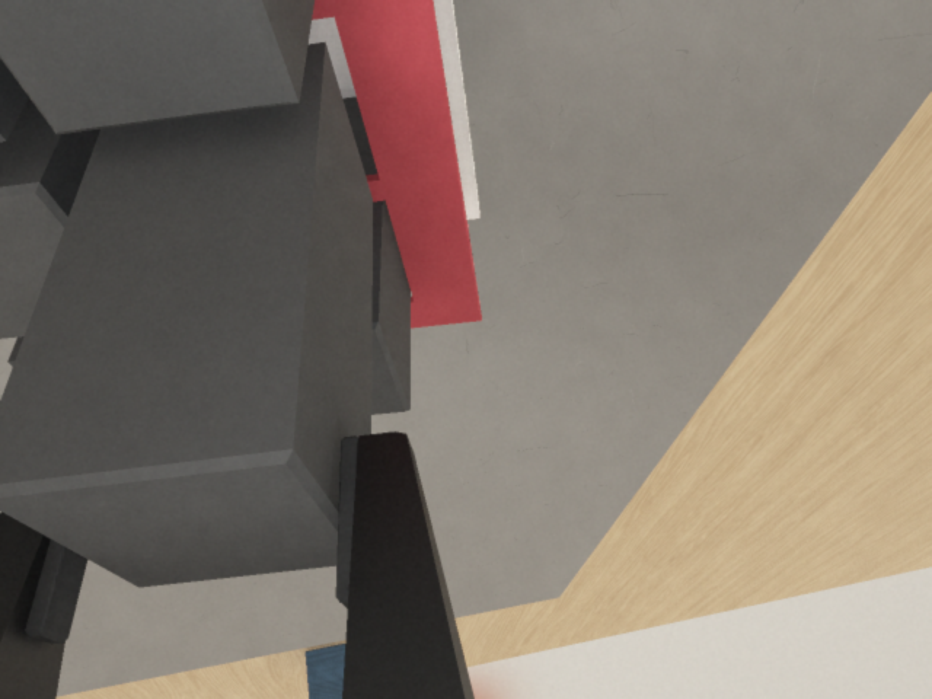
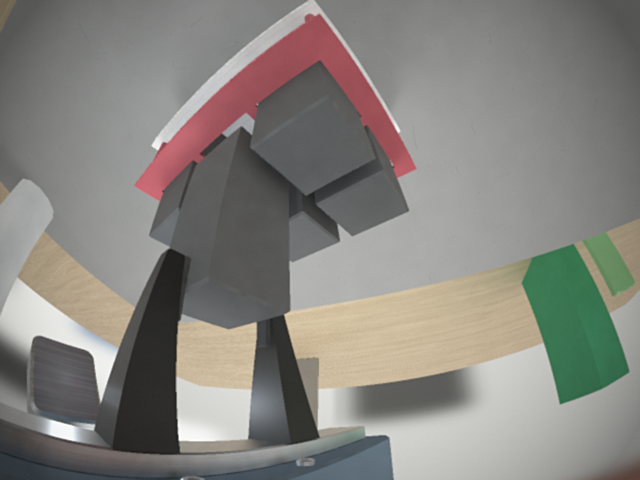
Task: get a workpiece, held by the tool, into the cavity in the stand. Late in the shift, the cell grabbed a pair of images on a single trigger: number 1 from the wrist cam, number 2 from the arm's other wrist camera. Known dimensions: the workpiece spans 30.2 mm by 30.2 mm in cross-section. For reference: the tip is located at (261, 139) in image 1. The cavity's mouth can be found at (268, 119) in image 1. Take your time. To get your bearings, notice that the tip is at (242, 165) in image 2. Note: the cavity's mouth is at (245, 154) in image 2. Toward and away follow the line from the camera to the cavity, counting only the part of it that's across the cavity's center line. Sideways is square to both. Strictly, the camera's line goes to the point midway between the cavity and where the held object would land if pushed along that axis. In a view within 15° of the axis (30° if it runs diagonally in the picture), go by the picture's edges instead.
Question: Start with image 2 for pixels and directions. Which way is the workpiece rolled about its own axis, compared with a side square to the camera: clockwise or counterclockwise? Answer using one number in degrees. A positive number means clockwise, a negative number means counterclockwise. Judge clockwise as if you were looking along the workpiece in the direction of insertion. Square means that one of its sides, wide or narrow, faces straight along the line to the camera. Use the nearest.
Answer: +35

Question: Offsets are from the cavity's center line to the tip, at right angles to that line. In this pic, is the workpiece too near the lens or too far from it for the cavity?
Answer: Too far

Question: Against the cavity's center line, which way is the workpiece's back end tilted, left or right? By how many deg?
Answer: left, 1°

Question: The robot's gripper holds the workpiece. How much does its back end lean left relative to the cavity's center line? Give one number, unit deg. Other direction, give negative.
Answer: +1

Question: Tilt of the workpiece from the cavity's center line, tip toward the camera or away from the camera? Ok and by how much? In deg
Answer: away, 1°

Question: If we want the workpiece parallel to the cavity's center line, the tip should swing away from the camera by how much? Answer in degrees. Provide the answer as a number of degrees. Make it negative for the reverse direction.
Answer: -1

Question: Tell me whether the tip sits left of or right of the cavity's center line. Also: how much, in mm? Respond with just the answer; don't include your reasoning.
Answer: left, 1 mm
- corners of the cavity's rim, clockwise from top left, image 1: (131, 45), (334, 17), (379, 180), (216, 199)
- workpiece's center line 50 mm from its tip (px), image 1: (220, 402)
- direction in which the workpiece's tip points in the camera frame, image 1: [-0.07, -0.82, 0.57]
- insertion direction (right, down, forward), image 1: [-0.04, -0.82, 0.57]
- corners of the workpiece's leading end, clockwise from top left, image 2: (199, 164), (241, 127), (286, 167), (243, 196)
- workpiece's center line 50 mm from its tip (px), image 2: (225, 263)
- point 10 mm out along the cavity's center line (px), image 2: (243, 168)
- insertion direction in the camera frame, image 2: [-0.09, -0.83, 0.55]
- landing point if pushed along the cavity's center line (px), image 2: (243, 155)
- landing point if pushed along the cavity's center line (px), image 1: (266, 113)

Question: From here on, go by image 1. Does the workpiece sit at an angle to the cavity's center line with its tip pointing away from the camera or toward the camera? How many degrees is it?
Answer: away, 1°

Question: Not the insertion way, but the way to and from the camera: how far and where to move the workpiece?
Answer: 1 mm farther from the camera

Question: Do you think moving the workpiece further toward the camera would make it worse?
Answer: Yes
